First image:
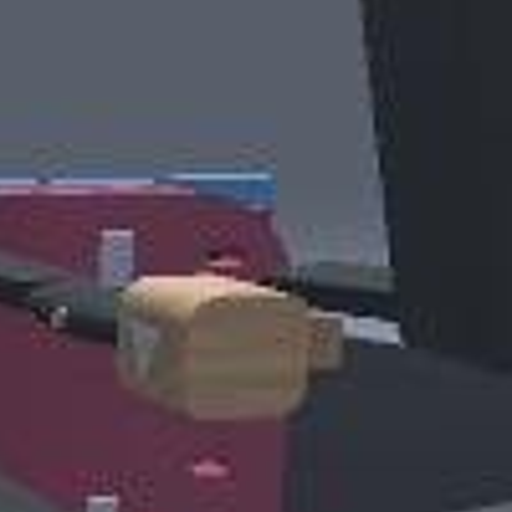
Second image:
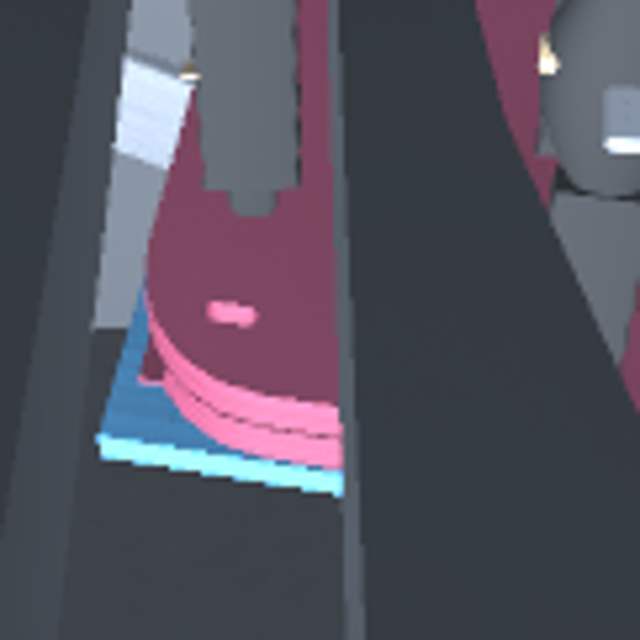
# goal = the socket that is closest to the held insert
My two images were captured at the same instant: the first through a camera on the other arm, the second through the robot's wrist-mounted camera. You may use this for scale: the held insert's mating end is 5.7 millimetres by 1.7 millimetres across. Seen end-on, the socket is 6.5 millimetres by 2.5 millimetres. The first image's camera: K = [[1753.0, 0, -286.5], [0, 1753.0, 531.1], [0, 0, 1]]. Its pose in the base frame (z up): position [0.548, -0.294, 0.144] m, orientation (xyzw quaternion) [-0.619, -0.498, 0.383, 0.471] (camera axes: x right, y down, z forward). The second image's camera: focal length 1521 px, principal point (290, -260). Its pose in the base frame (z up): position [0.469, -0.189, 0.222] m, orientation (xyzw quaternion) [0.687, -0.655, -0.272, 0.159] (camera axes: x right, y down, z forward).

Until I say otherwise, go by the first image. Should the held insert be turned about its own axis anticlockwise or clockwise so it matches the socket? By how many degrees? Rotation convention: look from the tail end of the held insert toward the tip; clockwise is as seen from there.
Can't tell exactly from this view: probably between 32.0° clockwise and 3.0° clockwise. A closer look or another angle would help.
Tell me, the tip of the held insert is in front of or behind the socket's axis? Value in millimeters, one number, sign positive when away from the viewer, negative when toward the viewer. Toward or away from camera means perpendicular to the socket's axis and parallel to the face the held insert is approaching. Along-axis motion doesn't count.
-3
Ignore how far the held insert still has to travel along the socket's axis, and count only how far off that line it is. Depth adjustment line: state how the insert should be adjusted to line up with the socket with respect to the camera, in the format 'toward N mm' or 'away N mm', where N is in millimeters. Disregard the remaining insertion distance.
away 3 mm
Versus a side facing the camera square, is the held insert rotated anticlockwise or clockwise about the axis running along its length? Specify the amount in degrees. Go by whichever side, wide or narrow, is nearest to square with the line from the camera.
Hard to tell from this view: probably between 1.0° clockwise and 35.0° anticlockwise. A closer look or another angle would help.
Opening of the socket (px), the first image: (226, 257)
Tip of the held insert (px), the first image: (272, 277)
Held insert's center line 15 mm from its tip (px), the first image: (331, 285)
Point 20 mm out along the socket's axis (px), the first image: (295, 272)
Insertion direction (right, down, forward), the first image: [-0.21, -0.26, 0.94]
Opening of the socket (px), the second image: (230, 313)
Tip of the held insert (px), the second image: (254, 211)
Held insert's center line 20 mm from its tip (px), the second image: (248, 100)
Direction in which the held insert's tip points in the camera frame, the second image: [0.01, 0.78, 0.62]
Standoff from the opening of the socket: 20 mm
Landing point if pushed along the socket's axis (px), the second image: (257, 312)
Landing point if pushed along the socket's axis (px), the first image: (206, 262)
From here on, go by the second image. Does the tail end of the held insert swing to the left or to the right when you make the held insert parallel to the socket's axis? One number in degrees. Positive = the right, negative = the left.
0.7
